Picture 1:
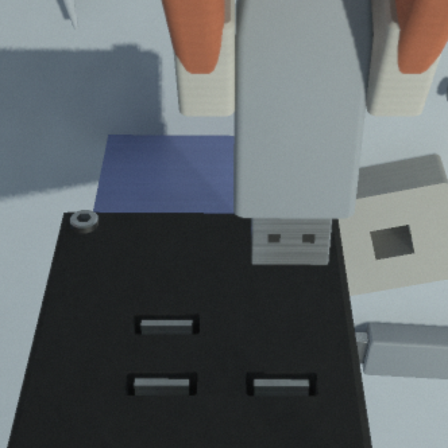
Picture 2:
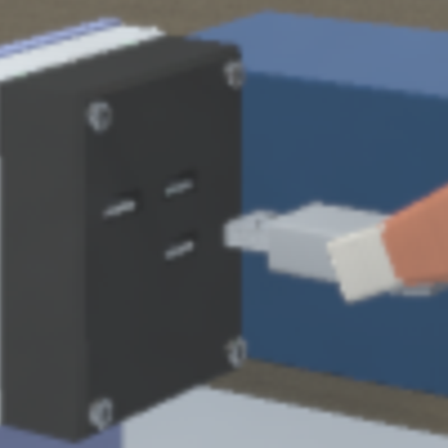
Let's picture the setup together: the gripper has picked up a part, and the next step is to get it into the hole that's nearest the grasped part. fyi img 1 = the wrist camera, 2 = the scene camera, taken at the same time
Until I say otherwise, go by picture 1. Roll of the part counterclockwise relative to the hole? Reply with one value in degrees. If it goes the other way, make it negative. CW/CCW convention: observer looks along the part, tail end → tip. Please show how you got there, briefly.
Across its tip, its midline runs from x=250, y=255 to x=326, y=255
Matched to the hole, that would run from x=250, y=255 to x=326, y=255
So it's rolled about 0°
Answer: 0
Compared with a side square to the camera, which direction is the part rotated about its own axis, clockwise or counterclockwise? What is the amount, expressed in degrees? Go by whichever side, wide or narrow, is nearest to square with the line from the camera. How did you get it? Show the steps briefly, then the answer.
Across its tip, its midline runs from x=250, y=255 to x=326, y=255
Square to the camera, that would run from x=251, y=252 to x=327, y=258
So it's rolled about 5° counterclockwise
Answer: 5° counterclockwise
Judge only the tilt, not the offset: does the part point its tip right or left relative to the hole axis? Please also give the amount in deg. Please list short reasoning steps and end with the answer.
Tip at x=288, y=255
30 mm back along its center line: x=298, y=98
If it were straight, that would be at x=297, y=97
The difference has a component of 0.3 px right
At about 7.15 px/mm, that's 0.3 / 7.15 = 0.0 mm
Its tail end leans asin(0.0 / 30) = 0° that way
Answer: 0°
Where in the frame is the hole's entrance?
x=281, y=383
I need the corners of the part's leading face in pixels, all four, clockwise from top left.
x=250, y=245, x=325, y=245, x=328, y=265, x=251, y=265
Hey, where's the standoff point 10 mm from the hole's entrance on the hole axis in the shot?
x=284, y=345
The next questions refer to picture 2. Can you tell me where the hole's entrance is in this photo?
x=122, y=205
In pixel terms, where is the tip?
x=242, y=228
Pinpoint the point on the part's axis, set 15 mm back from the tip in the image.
x=304, y=238
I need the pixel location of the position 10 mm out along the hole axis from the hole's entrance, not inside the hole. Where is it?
x=161, y=212
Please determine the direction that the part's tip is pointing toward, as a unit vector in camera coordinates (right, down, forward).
[-0.81, -0.01, 0.58]
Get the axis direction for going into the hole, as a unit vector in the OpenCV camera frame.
[-0.81, -0.02, 0.58]
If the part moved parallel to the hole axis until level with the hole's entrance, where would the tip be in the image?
x=122, y=206
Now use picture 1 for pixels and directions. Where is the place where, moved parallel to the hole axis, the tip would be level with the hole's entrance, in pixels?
x=281, y=382
